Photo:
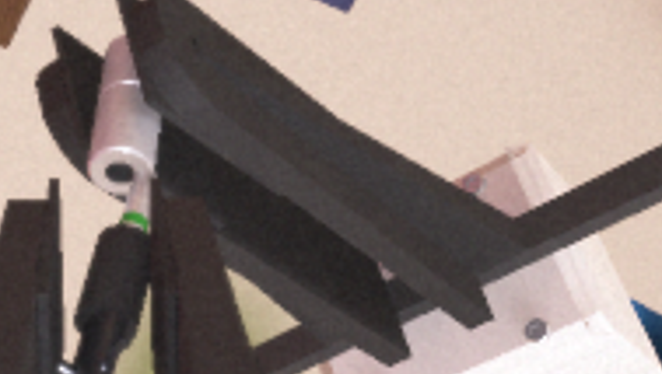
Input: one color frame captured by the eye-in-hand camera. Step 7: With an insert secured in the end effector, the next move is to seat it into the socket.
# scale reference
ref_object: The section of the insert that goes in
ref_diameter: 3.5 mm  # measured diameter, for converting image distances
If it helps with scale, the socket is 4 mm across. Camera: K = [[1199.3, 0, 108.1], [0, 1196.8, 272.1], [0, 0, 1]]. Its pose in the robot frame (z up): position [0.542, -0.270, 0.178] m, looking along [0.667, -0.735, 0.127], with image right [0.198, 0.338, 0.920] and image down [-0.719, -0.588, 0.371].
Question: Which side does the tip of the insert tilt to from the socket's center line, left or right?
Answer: Right
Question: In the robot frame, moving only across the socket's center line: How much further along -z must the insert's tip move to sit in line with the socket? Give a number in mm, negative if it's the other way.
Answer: +3
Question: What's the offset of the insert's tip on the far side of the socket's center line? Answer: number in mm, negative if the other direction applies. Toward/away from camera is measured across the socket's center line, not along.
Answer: -1
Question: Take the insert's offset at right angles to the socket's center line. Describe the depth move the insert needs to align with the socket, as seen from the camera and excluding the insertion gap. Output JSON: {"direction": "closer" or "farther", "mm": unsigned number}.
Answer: {"direction": "farther", "mm": 1}
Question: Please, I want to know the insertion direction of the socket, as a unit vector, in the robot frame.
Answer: [0.99, 0.00, -0.11]
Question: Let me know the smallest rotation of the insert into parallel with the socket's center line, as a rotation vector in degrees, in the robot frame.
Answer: [0, 6, -2]
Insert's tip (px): (146, 179)
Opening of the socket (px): (120, 173)
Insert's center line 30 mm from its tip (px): (94, 363)
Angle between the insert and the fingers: 30 degrees
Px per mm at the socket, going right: 7.7
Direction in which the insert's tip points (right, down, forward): [0.21, -0.74, 0.64]
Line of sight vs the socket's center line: 45 degrees
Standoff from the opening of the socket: 2 mm
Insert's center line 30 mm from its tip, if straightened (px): (125, 367)
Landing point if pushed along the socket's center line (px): (147, 169)
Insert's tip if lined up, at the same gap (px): (119, 182)
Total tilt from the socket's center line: 7 degrees
